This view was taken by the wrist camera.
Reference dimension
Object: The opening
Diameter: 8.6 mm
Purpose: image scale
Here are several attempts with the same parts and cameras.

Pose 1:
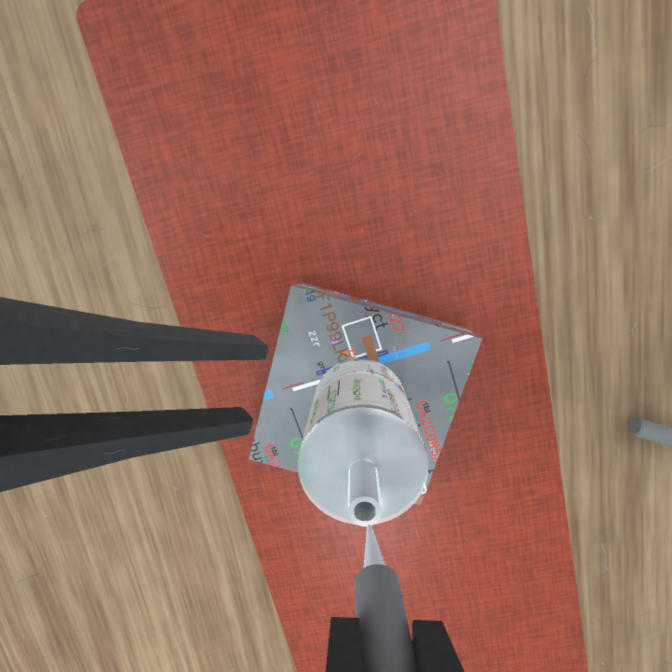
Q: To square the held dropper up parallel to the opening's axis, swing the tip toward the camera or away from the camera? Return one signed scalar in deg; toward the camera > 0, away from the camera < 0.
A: 3.3
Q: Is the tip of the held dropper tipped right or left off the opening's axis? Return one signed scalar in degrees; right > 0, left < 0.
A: -2.6
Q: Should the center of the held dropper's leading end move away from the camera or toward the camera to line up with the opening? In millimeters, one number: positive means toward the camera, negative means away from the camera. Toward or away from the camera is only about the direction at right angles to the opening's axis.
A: -2.1
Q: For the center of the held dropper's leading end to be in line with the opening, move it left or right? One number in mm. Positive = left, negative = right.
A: 1.3
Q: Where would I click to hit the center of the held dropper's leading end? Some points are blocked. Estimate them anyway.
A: [369, 526]
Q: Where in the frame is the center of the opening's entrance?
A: [364, 511]
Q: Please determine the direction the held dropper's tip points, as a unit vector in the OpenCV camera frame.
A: [0.00, -0.16, 0.99]

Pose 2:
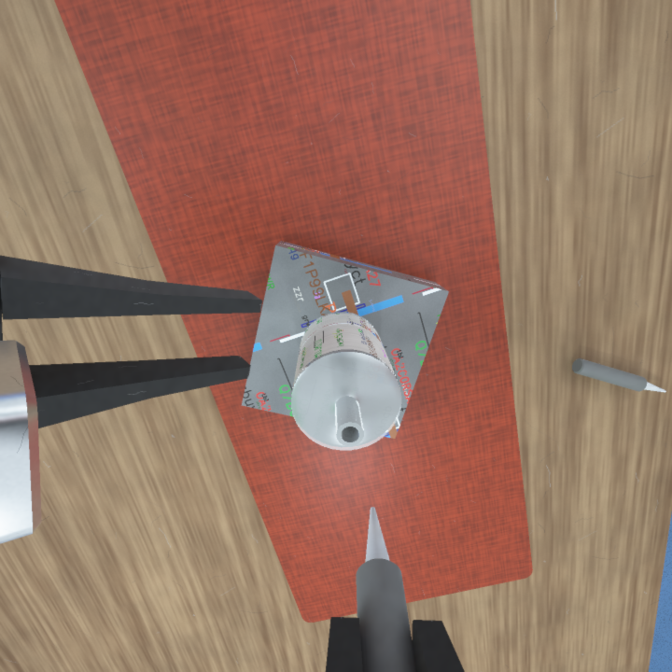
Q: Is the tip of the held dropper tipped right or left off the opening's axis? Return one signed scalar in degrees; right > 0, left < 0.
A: 2.9
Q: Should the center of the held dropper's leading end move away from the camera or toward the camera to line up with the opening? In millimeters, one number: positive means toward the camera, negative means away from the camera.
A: -0.3
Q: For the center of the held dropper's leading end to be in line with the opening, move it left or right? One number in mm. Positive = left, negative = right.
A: 4.9
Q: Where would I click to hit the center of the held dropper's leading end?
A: [372, 508]
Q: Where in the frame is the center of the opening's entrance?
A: [350, 434]
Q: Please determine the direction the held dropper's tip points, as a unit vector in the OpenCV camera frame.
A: [0.02, -0.33, 0.95]

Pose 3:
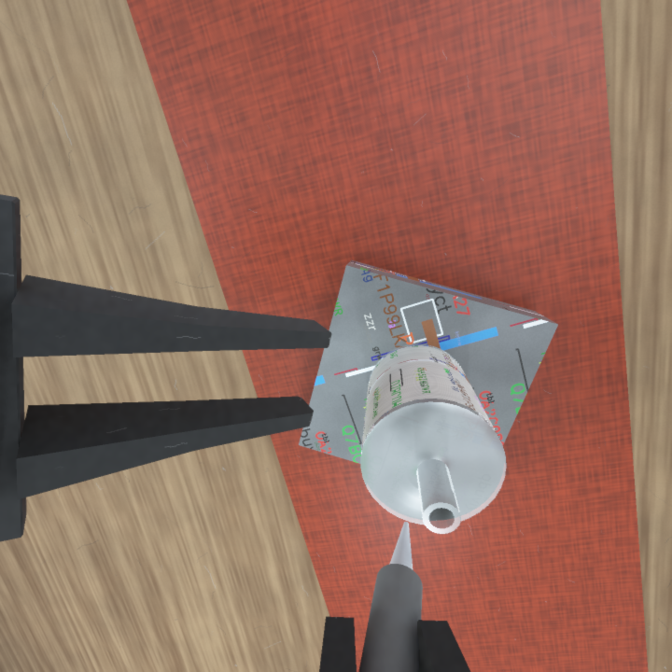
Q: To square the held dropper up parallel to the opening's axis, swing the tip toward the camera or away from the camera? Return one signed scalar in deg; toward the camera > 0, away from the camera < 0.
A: 5.1
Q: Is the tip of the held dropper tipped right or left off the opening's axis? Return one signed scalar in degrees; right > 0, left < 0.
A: 6.9
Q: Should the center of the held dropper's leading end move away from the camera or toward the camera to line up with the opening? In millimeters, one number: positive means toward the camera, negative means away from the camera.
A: 0.2
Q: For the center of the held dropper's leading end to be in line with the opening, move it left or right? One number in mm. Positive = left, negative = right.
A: -12.1
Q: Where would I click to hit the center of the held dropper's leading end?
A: [406, 523]
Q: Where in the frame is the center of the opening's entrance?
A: [441, 518]
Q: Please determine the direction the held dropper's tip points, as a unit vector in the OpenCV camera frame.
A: [0.25, -0.20, 0.95]

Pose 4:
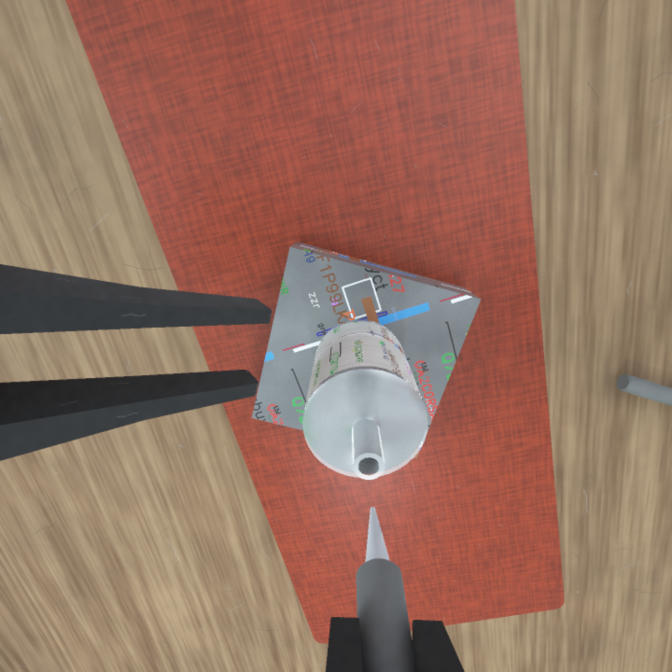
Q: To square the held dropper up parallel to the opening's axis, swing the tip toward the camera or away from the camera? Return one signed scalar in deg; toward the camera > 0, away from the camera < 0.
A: 0.0
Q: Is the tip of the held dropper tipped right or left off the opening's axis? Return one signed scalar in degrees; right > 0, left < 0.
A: 0.0
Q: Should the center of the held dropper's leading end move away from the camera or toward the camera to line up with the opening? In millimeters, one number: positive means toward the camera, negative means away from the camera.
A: 0.0
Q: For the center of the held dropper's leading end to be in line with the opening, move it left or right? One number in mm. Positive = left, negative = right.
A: 0.0
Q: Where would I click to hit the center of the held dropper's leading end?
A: [372, 508]
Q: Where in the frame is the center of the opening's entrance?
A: [368, 466]
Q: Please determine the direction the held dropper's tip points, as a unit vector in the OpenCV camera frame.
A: [0.02, -0.33, 0.95]
